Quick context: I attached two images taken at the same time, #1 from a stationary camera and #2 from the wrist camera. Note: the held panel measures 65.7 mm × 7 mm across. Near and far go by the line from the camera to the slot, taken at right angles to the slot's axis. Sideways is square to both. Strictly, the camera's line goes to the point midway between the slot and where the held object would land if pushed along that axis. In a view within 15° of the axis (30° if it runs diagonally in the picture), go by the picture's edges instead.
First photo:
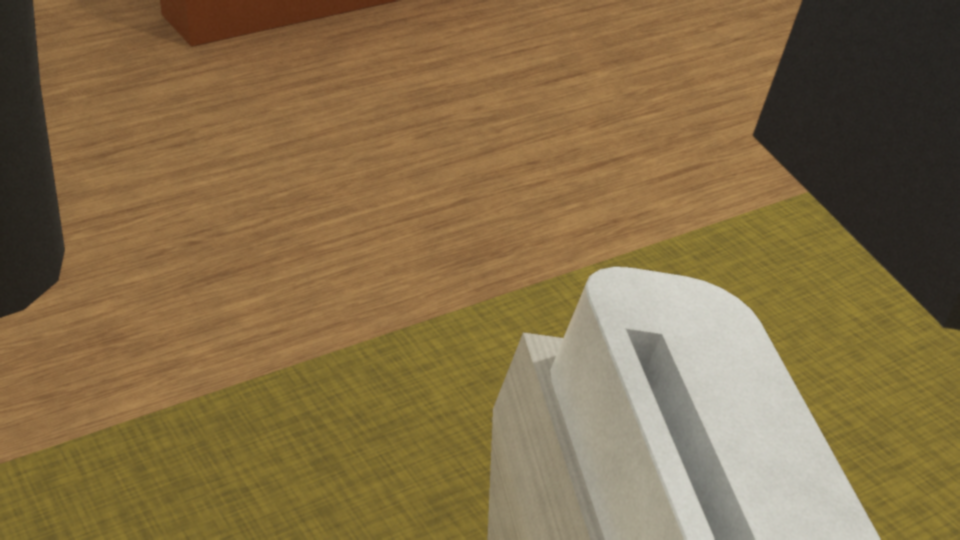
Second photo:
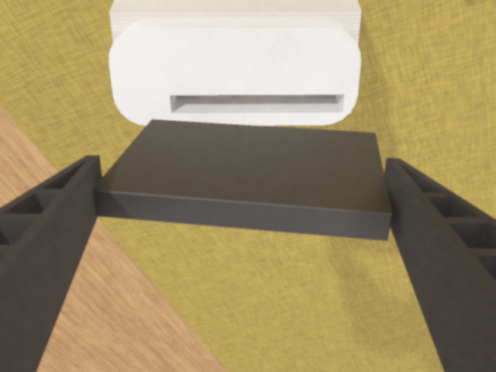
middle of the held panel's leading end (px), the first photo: (854, 222)
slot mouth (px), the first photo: (697, 454)
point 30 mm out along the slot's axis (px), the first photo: (771, 309)
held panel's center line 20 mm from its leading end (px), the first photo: (906, 97)
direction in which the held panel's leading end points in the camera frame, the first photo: [-0.26, 0.88, 0.40]
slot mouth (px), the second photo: (257, 103)
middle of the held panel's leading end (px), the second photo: (260, 136)
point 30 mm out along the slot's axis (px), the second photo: (258, 133)
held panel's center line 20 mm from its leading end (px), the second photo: (251, 165)
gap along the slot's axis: 47 mm
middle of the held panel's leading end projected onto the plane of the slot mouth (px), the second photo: (257, 88)
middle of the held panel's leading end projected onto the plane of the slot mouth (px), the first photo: (731, 458)
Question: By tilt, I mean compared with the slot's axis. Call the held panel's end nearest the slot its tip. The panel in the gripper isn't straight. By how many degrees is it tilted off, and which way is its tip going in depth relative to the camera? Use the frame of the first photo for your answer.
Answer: 7°, tip toward the camera
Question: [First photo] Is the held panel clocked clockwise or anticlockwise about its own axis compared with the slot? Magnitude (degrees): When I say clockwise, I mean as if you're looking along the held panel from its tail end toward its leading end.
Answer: 1° clockwise
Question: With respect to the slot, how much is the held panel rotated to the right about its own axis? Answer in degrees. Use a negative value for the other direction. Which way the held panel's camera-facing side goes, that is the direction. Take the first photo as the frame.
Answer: -1
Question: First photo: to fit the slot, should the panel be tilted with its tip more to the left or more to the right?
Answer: left
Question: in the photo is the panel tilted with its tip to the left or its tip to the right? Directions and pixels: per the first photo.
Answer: right
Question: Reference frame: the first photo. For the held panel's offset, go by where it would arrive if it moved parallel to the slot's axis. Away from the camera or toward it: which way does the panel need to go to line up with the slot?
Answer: toward
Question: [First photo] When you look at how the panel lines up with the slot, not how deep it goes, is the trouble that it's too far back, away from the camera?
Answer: Yes
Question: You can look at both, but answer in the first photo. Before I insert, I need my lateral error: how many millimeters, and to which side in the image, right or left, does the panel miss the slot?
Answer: 5 mm, right
